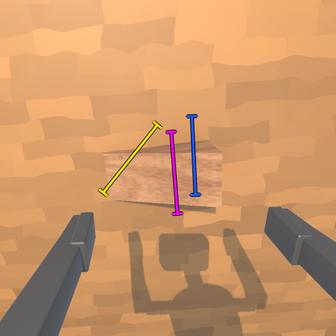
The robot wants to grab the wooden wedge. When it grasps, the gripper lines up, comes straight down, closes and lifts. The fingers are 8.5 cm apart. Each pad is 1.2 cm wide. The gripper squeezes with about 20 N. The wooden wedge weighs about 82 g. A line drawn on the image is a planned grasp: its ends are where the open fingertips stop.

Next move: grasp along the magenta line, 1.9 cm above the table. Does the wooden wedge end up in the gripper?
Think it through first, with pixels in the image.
Open fingertips: [171, 131] and [177, 213]
Way in: clear.
The fingers overlap it by 1.5 cm from their tips.
Width at the pads: 5.1 cm
Once gripped, the pads press on it head-on.
Weight: about 82 g
Center of mass: [174, 174], 0.0 cm horizontally from the middle of where it's gripped
The pads can hold that.
Answer: Yes
